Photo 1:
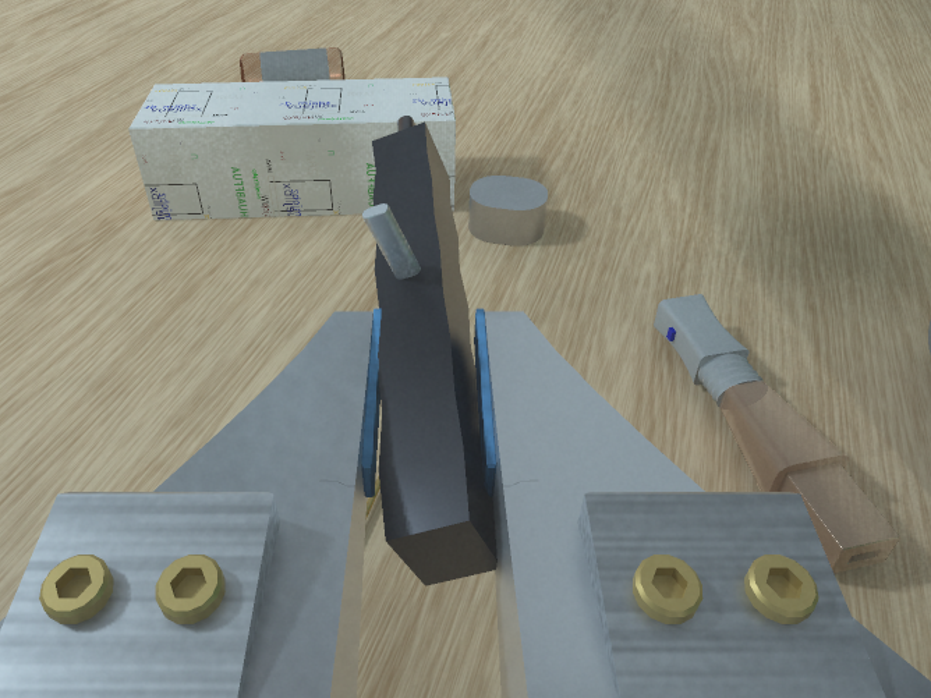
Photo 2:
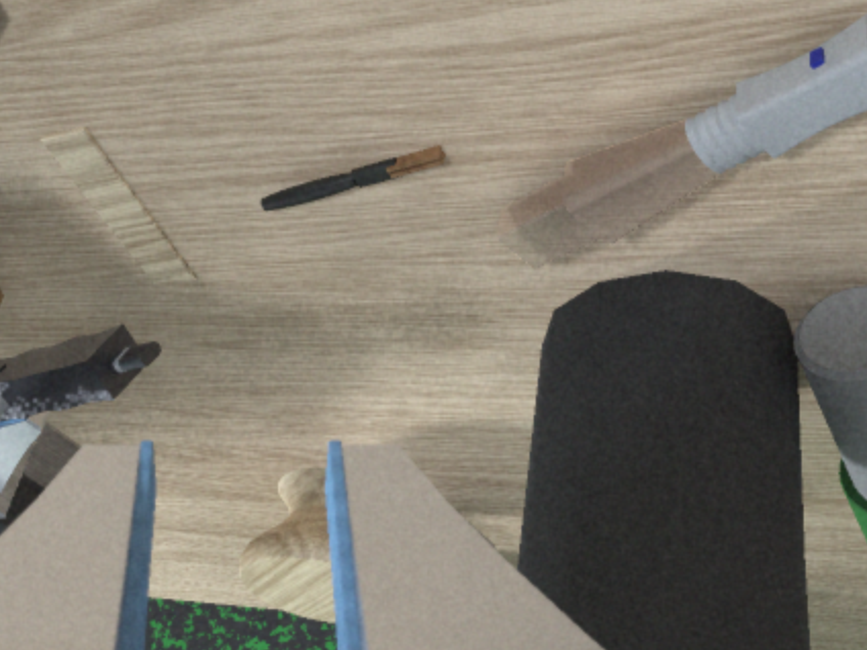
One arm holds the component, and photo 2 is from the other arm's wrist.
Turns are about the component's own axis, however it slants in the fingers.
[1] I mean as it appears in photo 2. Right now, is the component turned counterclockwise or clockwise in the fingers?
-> Clockwise
